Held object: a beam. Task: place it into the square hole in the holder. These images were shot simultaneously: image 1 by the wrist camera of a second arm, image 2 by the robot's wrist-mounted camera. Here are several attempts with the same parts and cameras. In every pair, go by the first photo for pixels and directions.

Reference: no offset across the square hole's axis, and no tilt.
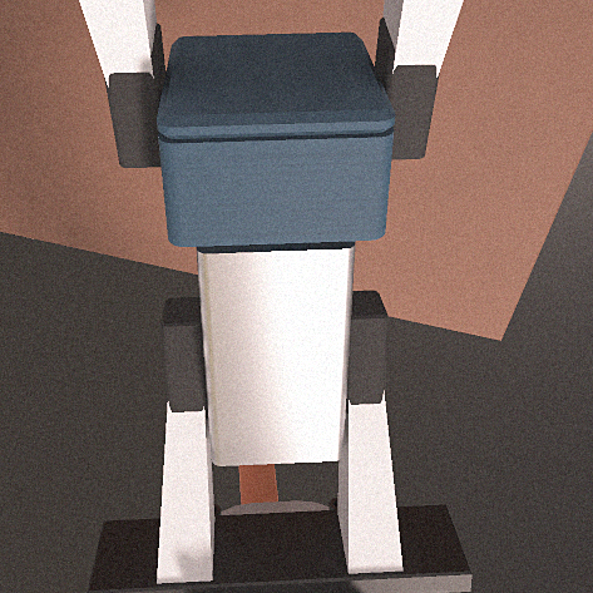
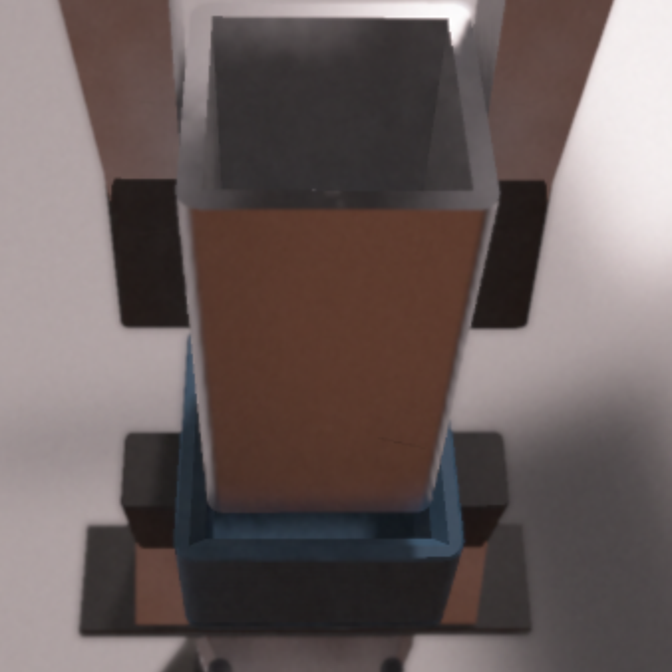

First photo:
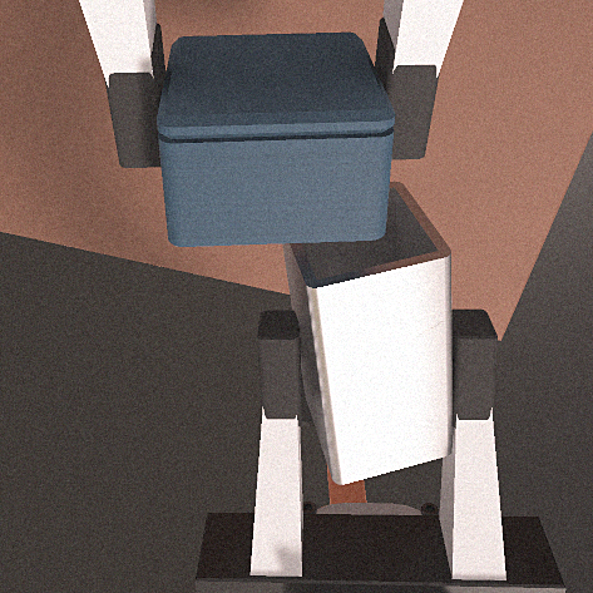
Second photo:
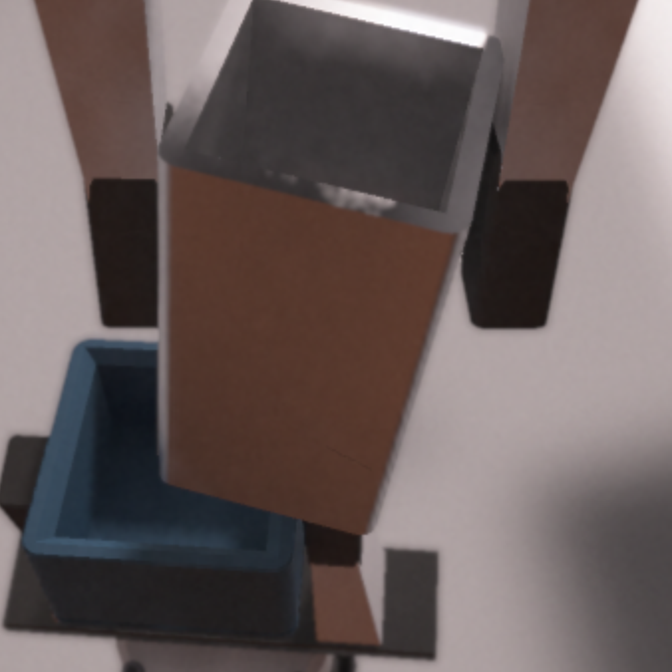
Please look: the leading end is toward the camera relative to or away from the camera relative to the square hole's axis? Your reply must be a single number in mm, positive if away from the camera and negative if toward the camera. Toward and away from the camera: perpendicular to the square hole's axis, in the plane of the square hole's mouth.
4.6
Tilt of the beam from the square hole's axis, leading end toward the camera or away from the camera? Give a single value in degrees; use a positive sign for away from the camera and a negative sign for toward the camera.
-1
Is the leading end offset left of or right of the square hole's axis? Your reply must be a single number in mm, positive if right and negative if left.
17.9
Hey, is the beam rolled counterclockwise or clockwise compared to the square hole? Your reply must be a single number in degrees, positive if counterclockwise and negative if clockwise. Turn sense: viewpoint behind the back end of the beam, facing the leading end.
-9
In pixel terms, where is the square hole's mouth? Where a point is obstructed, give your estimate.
(272, 186)

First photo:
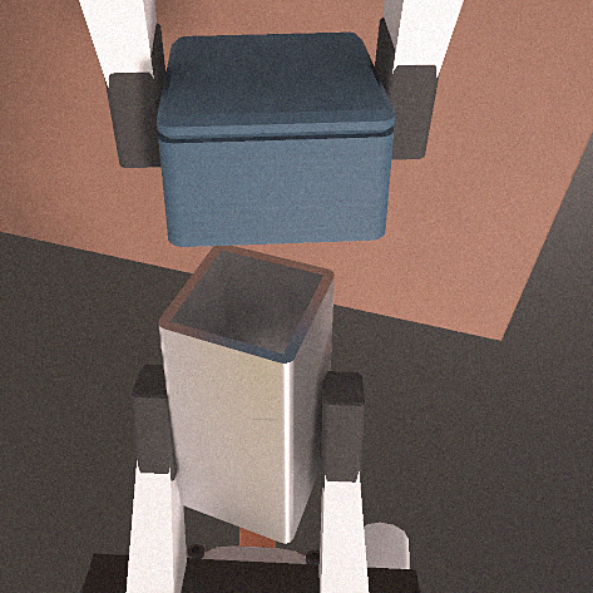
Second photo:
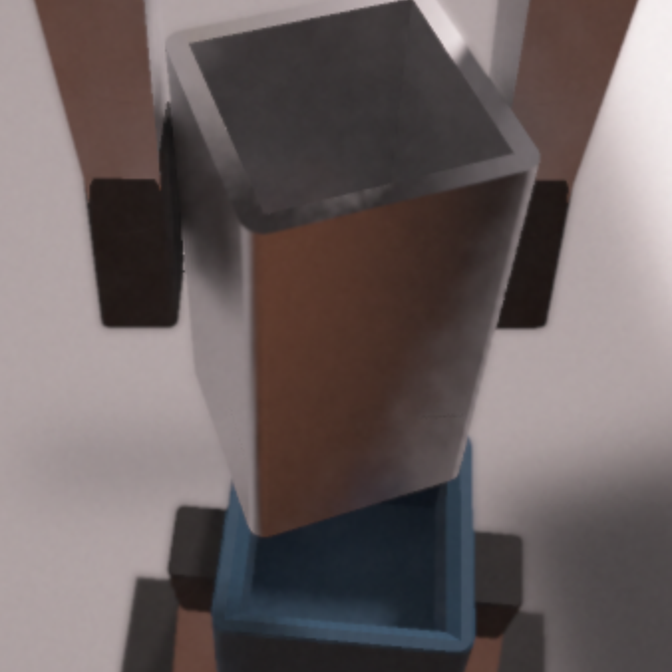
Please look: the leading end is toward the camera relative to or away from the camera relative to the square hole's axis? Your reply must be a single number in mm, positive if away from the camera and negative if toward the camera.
-1.8
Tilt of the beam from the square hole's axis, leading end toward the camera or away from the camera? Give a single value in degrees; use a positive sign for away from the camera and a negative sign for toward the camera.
-1
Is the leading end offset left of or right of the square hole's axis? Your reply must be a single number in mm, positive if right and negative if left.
-5.2
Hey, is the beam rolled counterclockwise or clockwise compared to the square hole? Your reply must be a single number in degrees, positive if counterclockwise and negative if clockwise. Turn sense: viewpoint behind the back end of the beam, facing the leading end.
24
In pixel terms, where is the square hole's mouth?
(272, 186)

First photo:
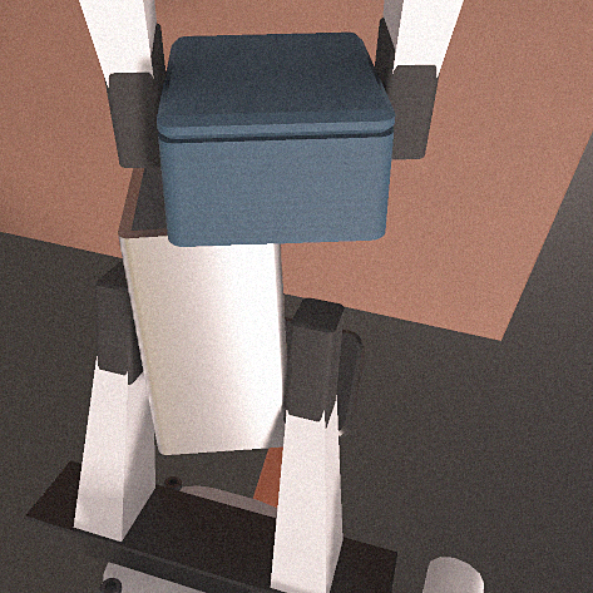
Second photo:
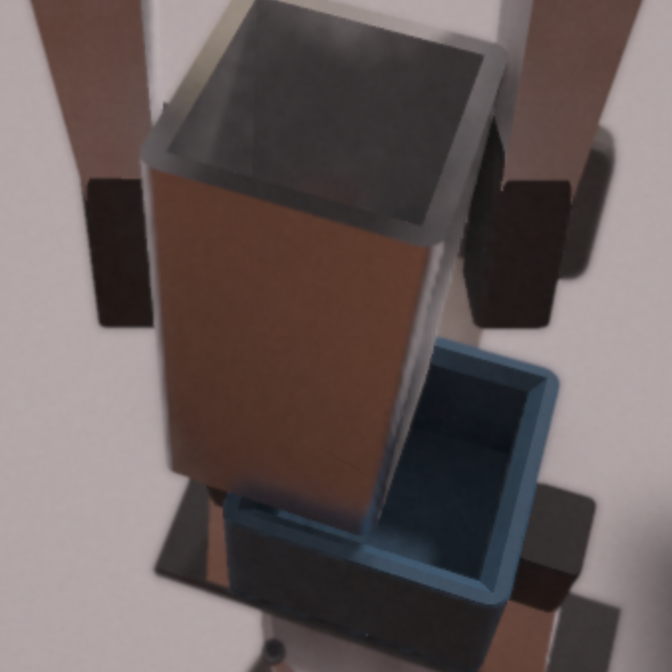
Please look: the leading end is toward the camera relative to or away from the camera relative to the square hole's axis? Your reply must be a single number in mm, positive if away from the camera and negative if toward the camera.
0.9
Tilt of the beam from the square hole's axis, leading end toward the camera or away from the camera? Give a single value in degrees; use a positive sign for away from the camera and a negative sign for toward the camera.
0
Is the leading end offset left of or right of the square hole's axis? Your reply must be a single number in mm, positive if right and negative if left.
-14.2
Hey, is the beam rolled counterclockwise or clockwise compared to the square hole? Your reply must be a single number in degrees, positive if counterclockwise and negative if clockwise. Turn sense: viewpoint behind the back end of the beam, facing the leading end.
0
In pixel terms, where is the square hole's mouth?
(272, 186)

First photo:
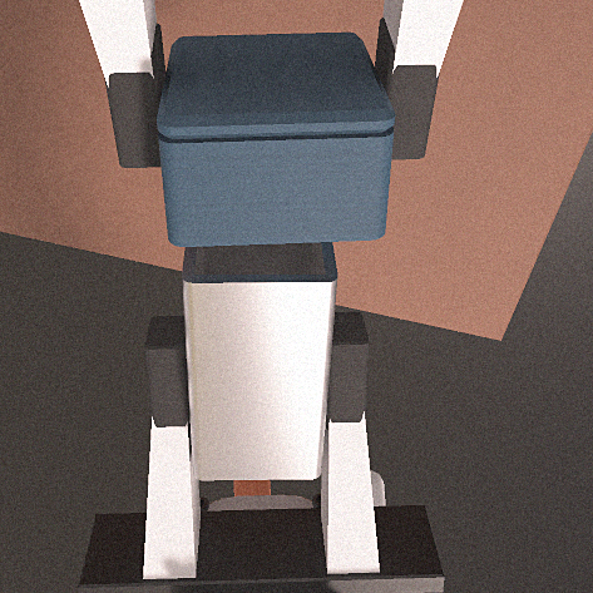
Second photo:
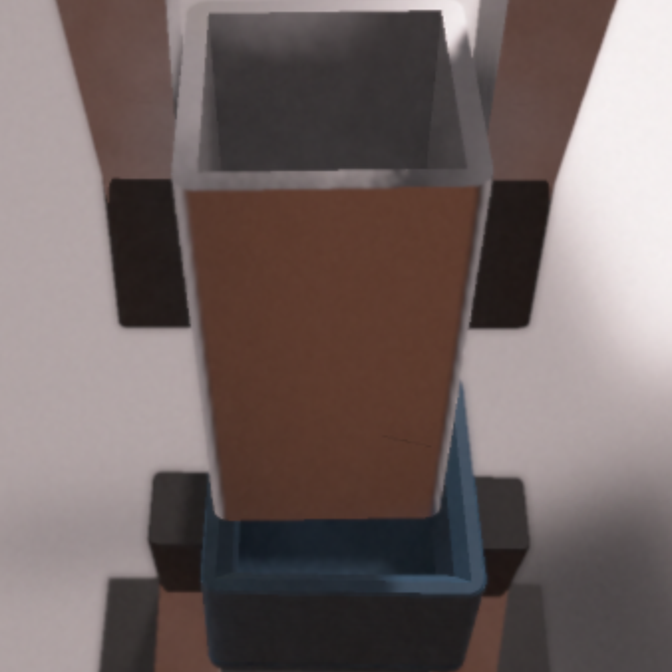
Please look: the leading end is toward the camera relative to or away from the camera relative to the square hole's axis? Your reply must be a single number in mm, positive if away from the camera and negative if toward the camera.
-0.3
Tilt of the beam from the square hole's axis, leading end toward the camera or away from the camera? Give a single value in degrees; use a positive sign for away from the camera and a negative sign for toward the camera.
-1
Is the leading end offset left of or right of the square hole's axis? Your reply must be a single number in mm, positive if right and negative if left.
-2.9
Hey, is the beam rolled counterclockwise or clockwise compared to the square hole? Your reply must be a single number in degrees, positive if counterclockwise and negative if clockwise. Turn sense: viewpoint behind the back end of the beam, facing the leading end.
1
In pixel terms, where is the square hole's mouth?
(272, 186)

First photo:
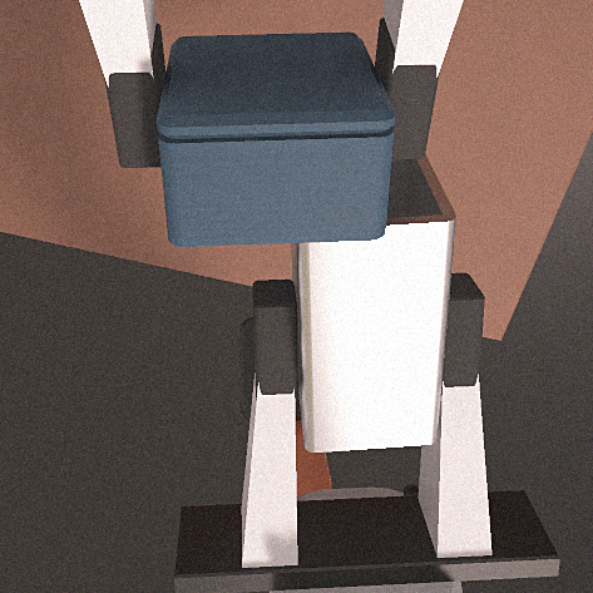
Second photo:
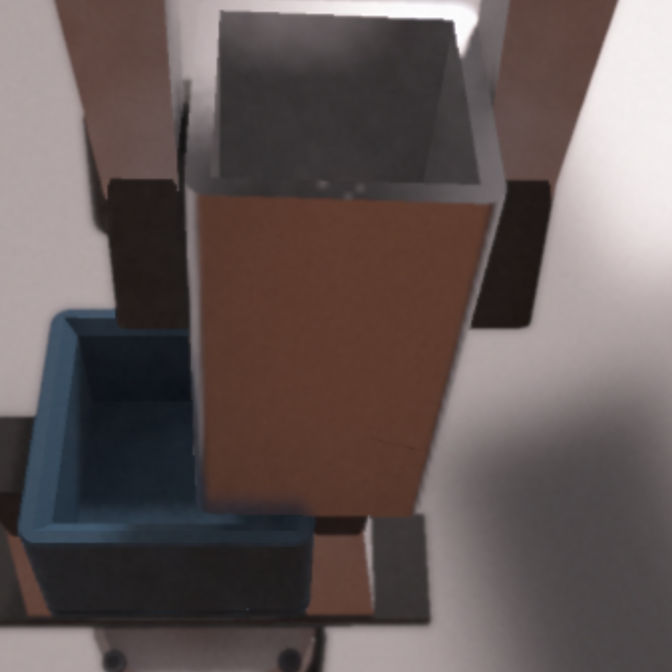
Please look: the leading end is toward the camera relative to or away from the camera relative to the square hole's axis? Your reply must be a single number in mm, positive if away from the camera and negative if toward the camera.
3.3
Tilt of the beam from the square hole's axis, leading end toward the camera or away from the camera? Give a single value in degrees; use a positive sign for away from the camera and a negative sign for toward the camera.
1
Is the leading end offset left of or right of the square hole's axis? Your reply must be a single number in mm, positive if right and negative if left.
18.6
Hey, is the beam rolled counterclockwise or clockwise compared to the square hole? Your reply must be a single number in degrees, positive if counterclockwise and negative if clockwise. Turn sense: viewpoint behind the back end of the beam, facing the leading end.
0
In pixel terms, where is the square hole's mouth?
(272, 186)
